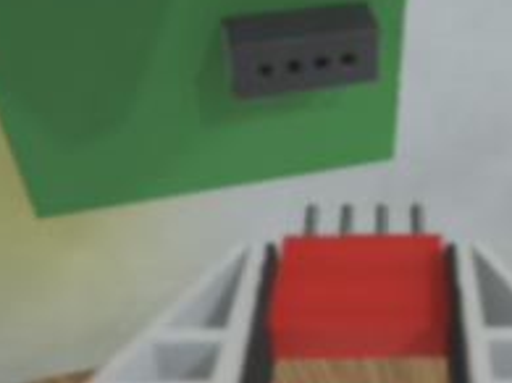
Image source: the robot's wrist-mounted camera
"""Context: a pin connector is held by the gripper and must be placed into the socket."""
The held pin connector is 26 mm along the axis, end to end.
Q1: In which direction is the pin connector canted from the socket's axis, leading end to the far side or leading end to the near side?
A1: far side

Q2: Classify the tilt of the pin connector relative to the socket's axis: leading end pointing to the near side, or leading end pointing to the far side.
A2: far side

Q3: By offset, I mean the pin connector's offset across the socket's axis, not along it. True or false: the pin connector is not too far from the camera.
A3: True

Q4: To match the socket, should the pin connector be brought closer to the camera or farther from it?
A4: Farther

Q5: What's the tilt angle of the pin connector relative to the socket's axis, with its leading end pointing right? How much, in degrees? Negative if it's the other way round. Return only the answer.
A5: 14
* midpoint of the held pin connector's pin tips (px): [364, 208]
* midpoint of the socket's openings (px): [307, 66]
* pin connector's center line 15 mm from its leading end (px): [361, 280]
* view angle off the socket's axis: 38 degrees
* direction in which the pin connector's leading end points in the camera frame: [0.00, -0.57, 0.82]
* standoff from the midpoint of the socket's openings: 38.7 mm
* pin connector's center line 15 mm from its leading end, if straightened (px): [394, 288]
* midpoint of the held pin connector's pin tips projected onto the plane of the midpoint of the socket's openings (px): [308, 56]
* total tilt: 19 degrees
